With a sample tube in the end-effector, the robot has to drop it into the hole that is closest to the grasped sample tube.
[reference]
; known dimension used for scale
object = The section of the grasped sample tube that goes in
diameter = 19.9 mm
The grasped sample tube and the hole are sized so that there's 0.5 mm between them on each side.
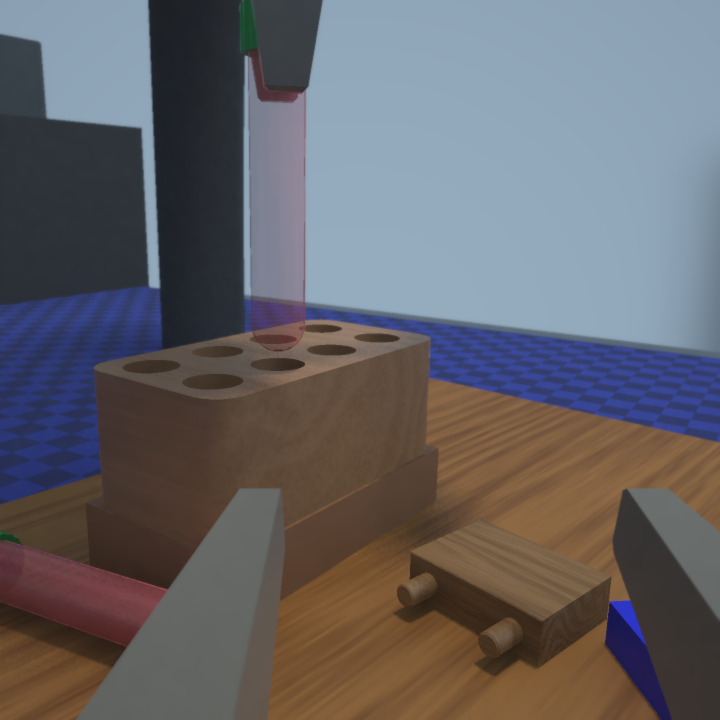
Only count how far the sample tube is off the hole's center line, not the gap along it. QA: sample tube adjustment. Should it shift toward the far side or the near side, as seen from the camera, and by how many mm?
Far side, 5.9 mm

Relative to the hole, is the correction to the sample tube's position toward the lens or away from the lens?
Away from the lens
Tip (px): (278, 350)
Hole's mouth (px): (277, 364)
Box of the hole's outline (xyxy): [250, 357, 305, 370]
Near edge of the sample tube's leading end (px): (278, 351)
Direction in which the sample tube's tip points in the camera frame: [-0.02, 0.97, 0.23]
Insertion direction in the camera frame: [-0.02, 0.97, 0.23]
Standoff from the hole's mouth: 0.0067 m
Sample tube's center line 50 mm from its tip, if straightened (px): (277, 214)
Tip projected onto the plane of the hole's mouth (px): (278, 367)
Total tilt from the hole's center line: 0.2°
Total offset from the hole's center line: 0.0059 m
